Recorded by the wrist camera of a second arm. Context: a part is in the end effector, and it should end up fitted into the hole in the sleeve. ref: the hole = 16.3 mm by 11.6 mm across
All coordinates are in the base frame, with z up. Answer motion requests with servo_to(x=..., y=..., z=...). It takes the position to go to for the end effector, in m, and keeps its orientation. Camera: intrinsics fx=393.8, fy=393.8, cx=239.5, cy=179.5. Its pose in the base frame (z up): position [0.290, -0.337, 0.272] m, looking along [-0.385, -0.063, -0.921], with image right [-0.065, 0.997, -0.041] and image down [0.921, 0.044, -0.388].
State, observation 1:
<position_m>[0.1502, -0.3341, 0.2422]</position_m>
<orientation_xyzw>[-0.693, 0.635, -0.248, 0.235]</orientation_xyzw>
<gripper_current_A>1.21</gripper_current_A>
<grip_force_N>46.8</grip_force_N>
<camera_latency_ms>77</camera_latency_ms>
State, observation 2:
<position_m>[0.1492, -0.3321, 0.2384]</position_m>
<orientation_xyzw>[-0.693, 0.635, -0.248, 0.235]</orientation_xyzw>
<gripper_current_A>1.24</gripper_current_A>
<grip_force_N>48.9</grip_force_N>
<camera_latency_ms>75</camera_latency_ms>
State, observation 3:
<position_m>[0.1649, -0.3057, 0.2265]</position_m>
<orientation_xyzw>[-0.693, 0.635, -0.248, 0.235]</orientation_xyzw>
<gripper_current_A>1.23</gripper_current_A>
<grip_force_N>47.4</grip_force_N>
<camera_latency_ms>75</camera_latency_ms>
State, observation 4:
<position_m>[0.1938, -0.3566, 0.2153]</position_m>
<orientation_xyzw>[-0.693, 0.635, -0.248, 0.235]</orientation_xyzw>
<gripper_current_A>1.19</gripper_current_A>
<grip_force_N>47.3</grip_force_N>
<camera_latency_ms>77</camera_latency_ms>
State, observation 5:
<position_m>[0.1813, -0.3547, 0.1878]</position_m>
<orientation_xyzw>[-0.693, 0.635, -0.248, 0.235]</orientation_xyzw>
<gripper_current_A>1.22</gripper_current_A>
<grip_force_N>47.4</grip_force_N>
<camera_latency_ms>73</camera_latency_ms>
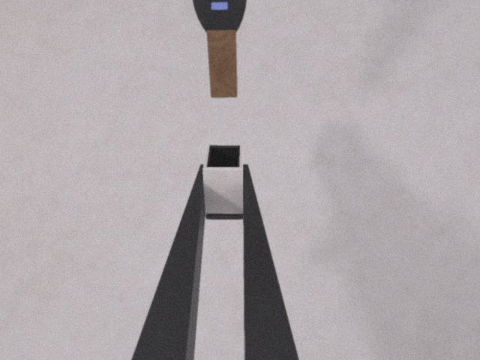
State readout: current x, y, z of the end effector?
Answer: [0.1813, -0.3547, 0.1878]
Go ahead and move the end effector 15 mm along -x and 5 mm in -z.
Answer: servo_to(x=0.1663, y=-0.3547, z=0.1828)
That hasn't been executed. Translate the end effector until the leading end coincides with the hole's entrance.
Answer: servo_to(x=0.1974, y=-0.3555, z=0.1650)
